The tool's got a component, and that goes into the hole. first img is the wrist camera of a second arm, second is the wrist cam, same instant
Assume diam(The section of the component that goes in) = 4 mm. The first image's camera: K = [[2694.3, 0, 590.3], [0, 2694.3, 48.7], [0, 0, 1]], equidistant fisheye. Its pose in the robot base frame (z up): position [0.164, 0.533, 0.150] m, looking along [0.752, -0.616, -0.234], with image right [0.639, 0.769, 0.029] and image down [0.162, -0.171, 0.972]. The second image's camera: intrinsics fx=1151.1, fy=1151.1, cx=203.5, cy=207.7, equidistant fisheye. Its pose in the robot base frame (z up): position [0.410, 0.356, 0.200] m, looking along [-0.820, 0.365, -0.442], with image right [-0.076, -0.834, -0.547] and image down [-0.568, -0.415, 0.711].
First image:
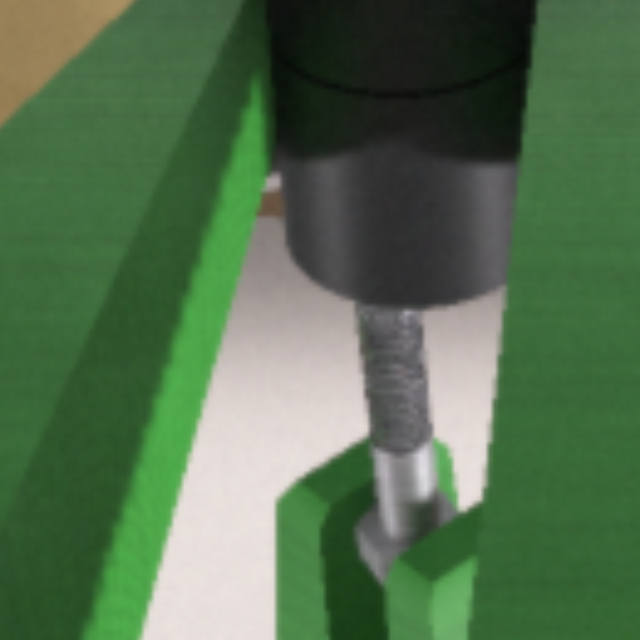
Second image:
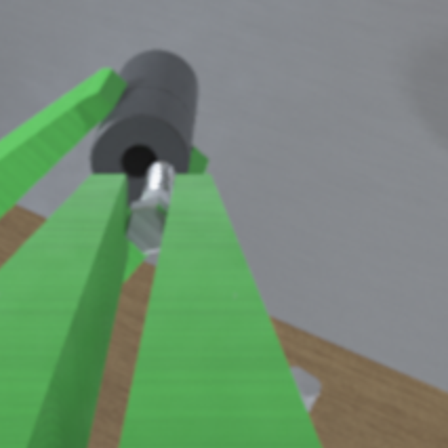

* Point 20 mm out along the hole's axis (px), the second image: (126, 213)
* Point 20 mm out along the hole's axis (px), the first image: (432, 496)
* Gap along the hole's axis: 7.0 mm
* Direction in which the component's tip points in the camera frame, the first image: [-0.04, -0.83, -0.56]
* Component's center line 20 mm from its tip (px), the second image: (151, 224)
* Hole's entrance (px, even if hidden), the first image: (417, 233)
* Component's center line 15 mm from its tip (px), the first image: (406, 480)

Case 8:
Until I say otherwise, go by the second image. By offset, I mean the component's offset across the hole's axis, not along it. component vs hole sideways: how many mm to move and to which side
3.7 mm, left

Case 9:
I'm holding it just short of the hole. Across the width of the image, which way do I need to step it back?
To the left.

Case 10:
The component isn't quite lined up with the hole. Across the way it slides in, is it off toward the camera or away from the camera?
toward

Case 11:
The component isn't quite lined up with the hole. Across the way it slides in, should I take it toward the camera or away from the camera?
away
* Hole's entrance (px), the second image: (139, 162)
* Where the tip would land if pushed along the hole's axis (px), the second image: (165, 158)
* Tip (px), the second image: (162, 175)
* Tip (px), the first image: (386, 296)
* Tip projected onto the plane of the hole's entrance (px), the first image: (380, 201)

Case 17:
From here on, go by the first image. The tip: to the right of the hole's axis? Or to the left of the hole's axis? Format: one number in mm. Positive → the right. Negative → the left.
-2.0

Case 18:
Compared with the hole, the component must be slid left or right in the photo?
Right

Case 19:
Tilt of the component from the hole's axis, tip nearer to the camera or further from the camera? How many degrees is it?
Nearer, 2°

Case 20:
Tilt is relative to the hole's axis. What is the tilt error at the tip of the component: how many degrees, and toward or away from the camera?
2° toward the camera
